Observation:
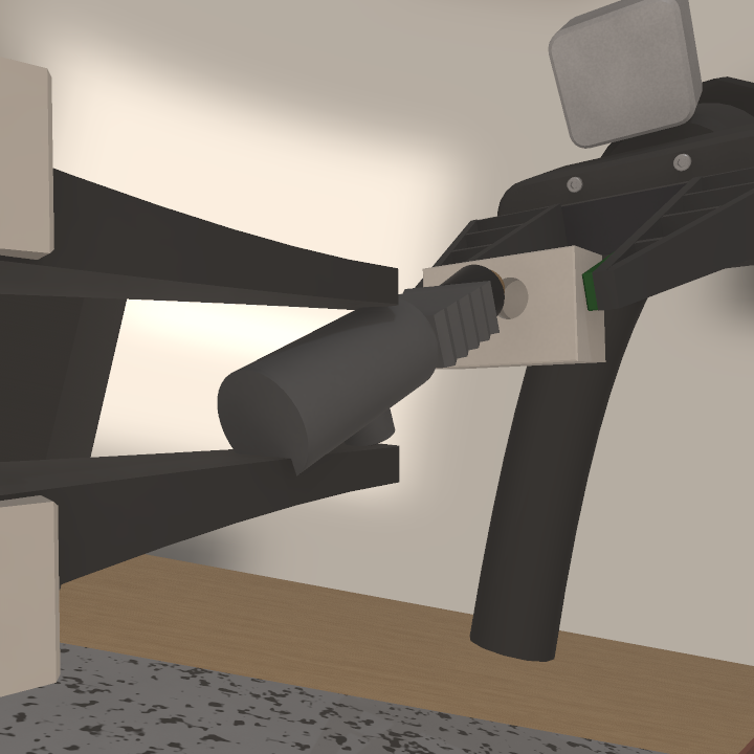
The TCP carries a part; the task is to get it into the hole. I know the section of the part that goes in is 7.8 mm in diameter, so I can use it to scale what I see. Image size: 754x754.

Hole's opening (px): (508, 298)
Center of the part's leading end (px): (488, 287)
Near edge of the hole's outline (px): (527, 301)
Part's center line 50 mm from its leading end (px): (344, 375)
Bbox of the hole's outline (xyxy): [490, 277, 528, 319]
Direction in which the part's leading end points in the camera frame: [0.56, -0.38, 0.74]
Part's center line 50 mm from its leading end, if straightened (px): (328, 255)
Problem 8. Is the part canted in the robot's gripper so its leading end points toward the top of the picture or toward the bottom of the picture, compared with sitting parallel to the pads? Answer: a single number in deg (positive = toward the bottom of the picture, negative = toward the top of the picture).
-21
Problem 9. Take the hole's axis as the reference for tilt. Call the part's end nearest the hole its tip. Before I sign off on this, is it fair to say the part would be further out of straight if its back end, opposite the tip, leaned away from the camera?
No
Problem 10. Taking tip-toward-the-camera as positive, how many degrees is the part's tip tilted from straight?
-5 degrees
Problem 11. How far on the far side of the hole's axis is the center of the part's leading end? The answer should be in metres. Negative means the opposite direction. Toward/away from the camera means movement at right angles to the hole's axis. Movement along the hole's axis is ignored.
0.002
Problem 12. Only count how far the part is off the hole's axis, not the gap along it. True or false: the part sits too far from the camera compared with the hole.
True
